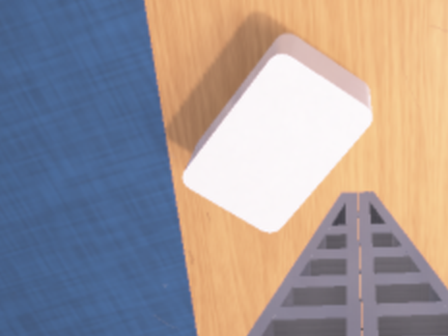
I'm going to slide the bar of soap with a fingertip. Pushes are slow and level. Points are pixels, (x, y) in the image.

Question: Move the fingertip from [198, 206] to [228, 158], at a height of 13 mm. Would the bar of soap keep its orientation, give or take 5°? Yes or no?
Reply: No
